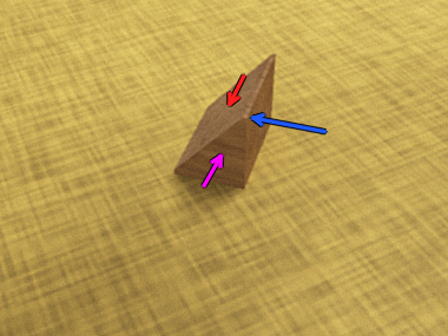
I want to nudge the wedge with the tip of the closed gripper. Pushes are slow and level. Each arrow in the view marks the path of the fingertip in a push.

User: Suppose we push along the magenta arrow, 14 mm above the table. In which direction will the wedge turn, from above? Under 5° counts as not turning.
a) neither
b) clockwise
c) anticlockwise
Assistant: a
